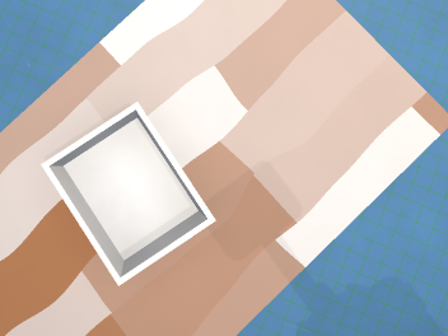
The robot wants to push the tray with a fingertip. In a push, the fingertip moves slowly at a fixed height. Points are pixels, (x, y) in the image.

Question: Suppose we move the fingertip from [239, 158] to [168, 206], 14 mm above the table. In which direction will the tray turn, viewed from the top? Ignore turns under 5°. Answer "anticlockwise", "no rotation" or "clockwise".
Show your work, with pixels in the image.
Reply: In the image, it goes mostly left.
The center of mass is at [129, 189].
The push's line passes below the center of mass.
Pushing left, below the center of mass, turns it clockwise.
Answer: clockwise
